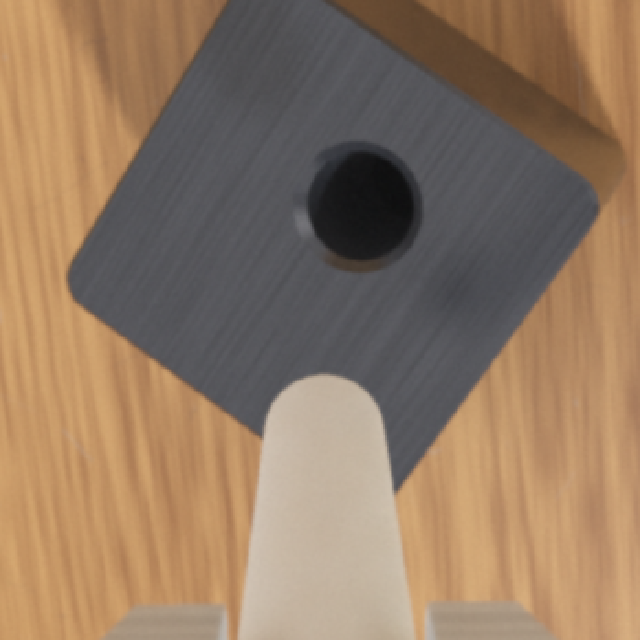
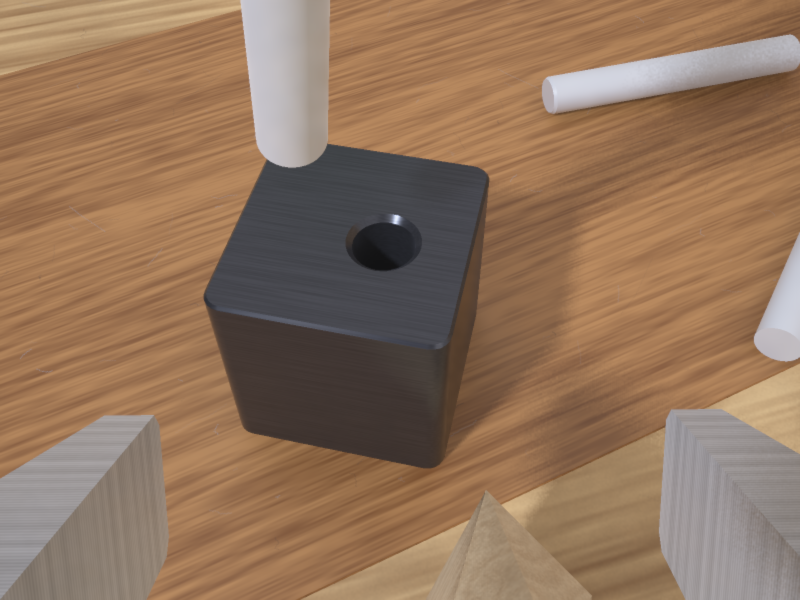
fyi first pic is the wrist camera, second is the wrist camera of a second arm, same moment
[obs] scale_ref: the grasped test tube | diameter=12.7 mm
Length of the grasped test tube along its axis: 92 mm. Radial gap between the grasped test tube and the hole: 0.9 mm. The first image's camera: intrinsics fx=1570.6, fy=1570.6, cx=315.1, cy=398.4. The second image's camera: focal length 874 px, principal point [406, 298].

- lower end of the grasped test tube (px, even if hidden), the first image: [324, 430]
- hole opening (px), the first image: [357, 207]
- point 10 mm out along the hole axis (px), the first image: [339, 218]
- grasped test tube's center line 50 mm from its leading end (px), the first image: [326, 602]
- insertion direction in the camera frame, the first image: [0.25, -0.24, 0.94]
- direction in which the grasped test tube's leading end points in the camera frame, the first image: [0.00, -0.24, 0.97]
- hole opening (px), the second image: [383, 241]
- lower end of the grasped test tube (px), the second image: [292, 140]
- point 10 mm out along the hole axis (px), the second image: [382, 210]
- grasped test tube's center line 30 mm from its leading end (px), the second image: [286, 23]
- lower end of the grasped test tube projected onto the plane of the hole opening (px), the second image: [312, 284]
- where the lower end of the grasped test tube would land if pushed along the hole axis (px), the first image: [401, 349]
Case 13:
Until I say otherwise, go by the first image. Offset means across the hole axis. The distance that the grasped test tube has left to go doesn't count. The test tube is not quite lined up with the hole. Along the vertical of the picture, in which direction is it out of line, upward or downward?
Downward
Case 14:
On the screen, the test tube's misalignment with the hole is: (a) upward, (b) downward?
(b) downward
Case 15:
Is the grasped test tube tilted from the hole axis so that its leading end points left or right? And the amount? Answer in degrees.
left, 15°
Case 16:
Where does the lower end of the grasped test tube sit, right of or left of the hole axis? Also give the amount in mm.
right, 6 mm
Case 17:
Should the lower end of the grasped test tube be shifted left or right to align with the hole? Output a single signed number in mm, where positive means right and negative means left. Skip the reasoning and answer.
-6
